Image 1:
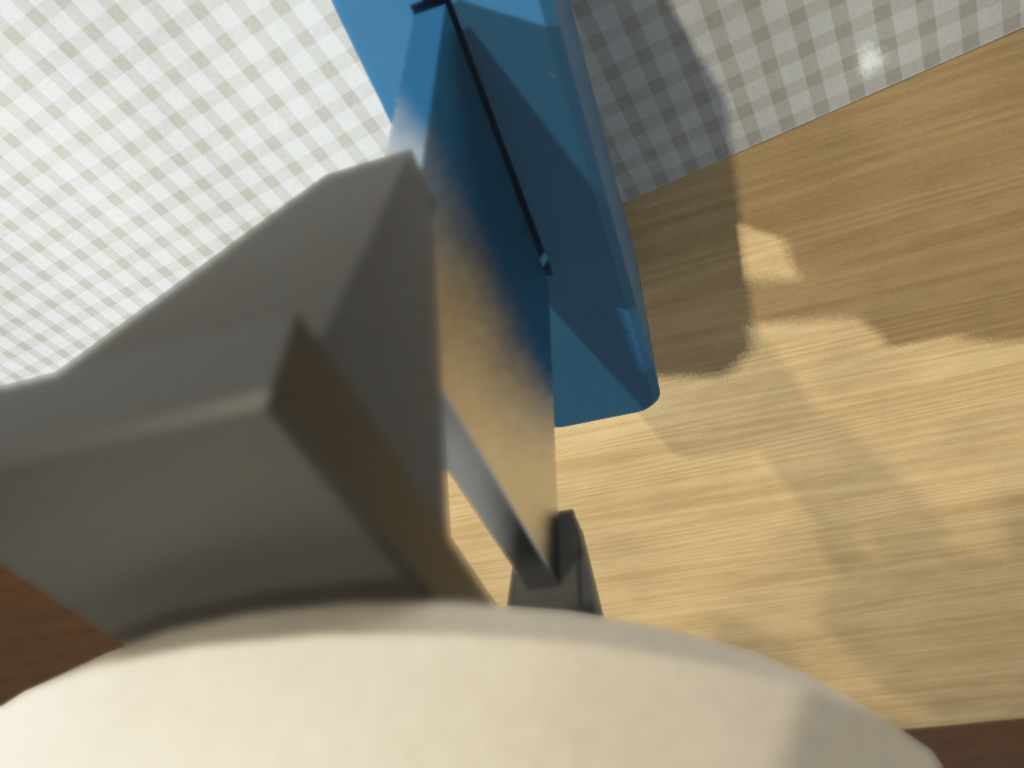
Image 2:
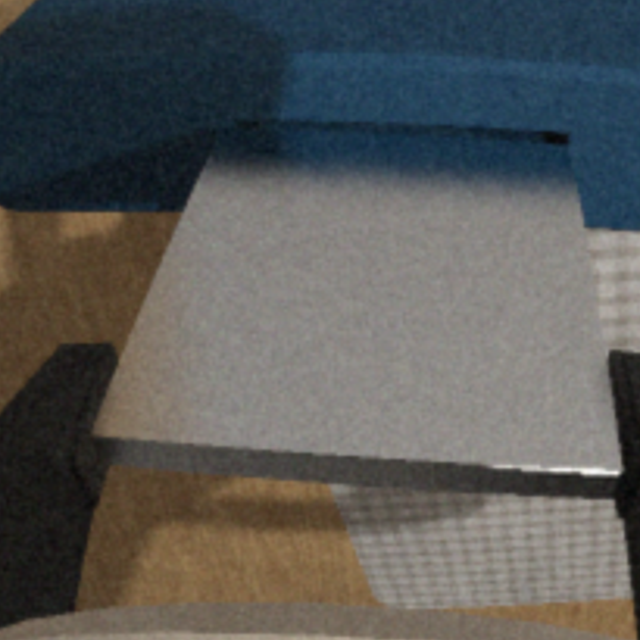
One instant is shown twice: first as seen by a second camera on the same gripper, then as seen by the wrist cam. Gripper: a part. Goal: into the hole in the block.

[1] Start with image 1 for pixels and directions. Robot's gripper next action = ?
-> It's lined up and straight, so push it straight in.
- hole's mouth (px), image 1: (492, 160)
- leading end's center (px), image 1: (491, 168)
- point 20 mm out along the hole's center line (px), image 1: (490, 225)
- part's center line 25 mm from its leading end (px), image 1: (488, 255)
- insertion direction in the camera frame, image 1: [0.01, -0.75, 0.66]
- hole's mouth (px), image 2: (393, 139)
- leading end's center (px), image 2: (393, 147)
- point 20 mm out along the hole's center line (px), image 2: (385, 203)
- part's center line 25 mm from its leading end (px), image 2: (381, 231)
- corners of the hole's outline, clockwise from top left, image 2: (220, 120), (570, 132), (566, 164), (224, 151)
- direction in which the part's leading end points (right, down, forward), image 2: [0.08, -0.71, 0.70]
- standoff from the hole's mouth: 2.8 mm
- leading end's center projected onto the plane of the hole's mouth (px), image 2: (394, 139)
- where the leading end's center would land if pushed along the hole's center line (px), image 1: (491, 159)

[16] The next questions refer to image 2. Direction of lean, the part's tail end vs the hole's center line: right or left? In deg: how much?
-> 0 degrees
